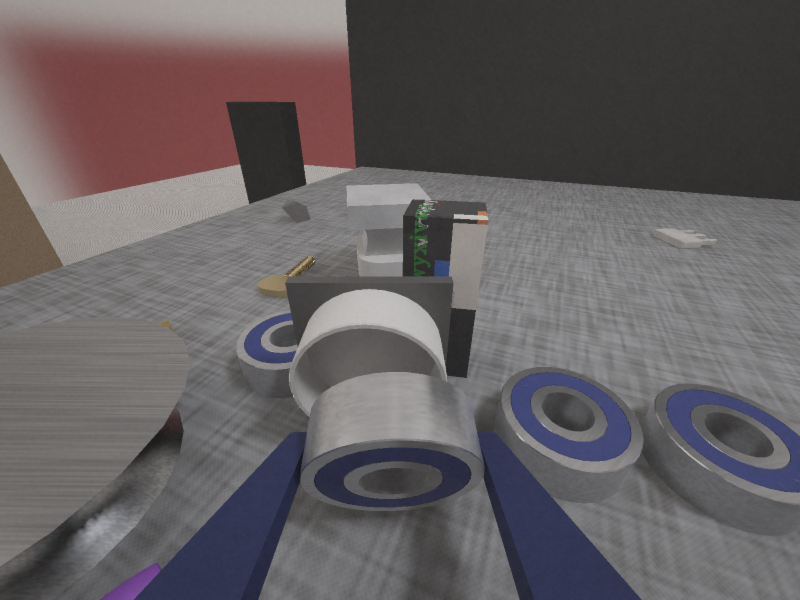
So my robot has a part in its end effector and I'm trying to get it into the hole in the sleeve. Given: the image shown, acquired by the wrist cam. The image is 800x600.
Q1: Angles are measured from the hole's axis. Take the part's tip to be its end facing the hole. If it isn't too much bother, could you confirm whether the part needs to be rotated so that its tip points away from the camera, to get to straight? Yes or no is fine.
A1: Yes

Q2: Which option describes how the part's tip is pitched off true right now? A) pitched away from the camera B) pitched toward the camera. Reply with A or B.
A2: B

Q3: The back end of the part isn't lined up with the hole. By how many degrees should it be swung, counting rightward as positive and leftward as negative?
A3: -3°

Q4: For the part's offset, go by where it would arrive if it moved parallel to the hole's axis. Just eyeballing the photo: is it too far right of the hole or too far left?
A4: It's too far right.

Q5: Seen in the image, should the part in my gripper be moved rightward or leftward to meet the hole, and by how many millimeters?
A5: Leftward, 8 mm

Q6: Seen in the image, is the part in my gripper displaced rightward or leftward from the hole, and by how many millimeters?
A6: Rightward, 8 mm
